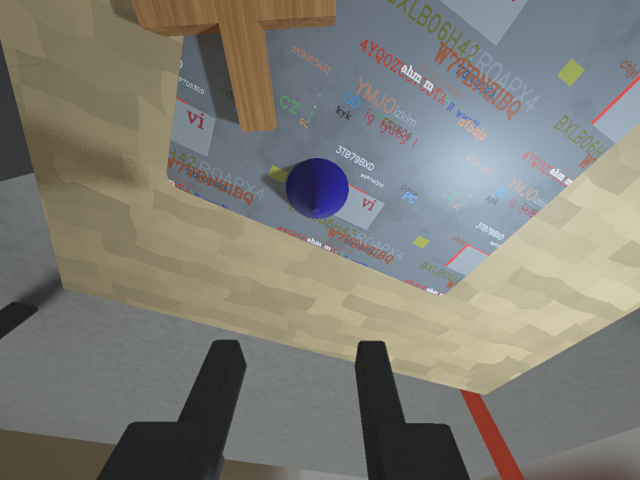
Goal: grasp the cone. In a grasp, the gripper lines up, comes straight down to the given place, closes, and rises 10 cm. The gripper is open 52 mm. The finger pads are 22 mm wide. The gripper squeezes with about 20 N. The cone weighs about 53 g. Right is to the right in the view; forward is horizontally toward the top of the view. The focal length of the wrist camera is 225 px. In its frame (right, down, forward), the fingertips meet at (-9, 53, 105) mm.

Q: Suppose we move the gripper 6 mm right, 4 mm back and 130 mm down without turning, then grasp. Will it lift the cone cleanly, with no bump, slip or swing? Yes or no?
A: No

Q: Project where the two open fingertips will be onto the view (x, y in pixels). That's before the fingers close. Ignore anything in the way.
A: (290, 225) and (344, 225)
